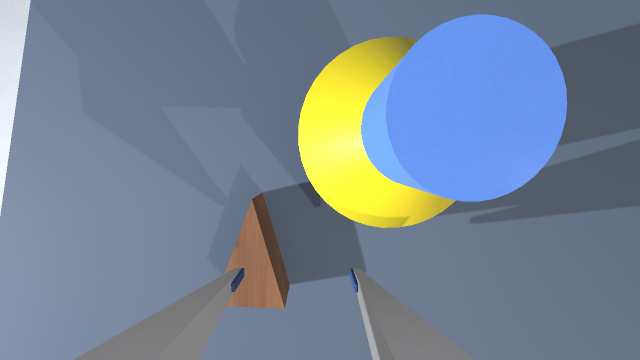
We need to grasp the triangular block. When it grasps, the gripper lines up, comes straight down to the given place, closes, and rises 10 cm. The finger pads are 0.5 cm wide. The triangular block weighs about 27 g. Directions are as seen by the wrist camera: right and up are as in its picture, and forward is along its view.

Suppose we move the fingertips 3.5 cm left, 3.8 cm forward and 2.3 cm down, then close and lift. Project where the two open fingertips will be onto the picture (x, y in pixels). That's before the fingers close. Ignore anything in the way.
(214, 282) and (295, 282)

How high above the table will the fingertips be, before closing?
0.6 cm

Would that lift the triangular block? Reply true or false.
true

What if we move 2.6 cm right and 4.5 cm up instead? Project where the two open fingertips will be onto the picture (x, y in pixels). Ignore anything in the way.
(291, 191) and (396, 192)

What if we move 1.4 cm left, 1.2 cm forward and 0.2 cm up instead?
(228, 260) and (325, 261)

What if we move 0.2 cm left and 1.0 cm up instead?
(241, 252) and (346, 253)

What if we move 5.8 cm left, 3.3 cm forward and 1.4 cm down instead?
(178, 273) and (262, 273)

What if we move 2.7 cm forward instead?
(257, 255) and (344, 256)

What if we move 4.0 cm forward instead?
(262, 249) and (342, 250)

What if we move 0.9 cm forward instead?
(249, 265) and (347, 266)

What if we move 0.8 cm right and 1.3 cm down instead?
(258, 295) and (363, 295)
